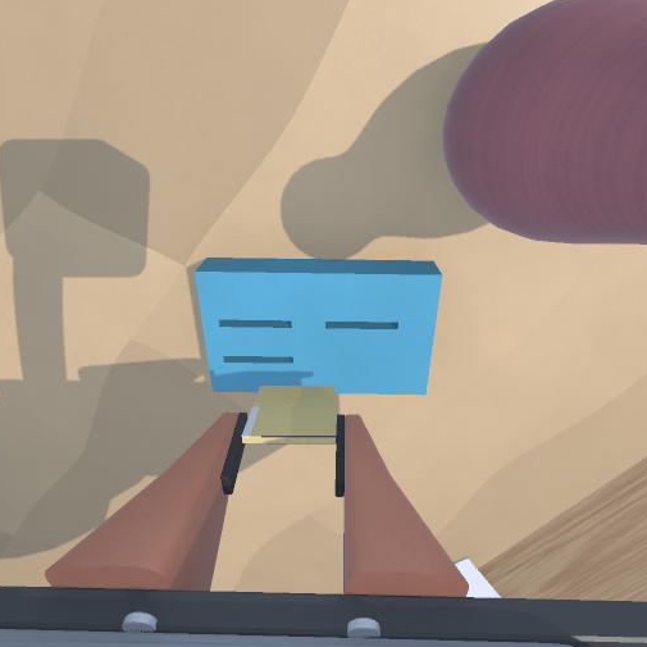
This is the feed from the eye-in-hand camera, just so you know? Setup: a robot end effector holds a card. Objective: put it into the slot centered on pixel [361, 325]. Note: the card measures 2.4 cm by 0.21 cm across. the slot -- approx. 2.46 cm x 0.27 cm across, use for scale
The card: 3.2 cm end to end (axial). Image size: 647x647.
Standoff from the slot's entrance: 15.5 mm
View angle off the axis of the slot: 26 degrees
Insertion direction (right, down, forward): [0.01, -0.48, 0.87]
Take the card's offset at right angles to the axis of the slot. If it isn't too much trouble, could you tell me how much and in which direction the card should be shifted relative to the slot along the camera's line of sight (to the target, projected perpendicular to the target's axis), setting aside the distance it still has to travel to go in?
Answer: 16.0 mm toward the camera
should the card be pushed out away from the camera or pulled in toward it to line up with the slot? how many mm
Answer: pulled in toward the camera, 16.0 mm
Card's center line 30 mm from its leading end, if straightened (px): (288, 452)
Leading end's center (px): (297, 388)
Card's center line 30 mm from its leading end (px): (289, 436)
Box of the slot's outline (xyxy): [325, 321, 398, 329]
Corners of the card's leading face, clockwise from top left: (260, 385), (334, 385), (334, 391), (260, 391)
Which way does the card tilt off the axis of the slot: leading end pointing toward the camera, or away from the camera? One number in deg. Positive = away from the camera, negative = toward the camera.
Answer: +10
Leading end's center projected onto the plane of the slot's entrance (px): (301, 364)
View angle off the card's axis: 24 degrees
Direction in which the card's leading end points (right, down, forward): [-0.01, -0.33, 0.94]
